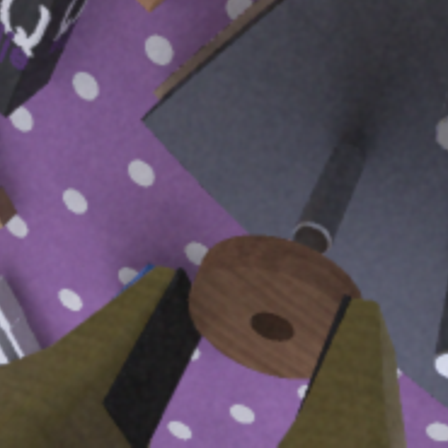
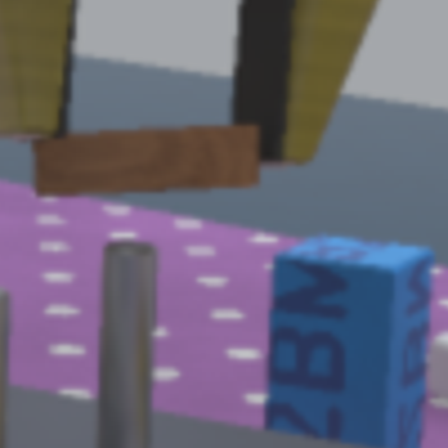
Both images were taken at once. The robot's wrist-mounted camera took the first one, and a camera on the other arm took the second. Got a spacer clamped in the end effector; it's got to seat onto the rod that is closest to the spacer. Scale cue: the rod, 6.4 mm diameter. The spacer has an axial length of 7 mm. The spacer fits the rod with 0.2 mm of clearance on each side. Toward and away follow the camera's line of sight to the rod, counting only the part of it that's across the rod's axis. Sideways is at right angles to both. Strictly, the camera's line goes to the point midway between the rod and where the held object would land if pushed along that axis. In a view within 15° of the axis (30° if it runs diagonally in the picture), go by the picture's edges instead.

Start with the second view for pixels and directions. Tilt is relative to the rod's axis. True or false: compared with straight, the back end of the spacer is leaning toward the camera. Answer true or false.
false
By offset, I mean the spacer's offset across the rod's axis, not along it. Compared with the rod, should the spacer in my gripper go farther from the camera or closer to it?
It should go closer to the camera.
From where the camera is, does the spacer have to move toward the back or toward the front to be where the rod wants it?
front
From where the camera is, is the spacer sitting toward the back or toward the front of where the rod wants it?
back
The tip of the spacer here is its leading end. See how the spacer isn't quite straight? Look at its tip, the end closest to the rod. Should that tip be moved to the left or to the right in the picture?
Left
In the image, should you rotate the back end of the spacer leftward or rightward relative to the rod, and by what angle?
Rightward, 5°
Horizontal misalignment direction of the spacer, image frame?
right
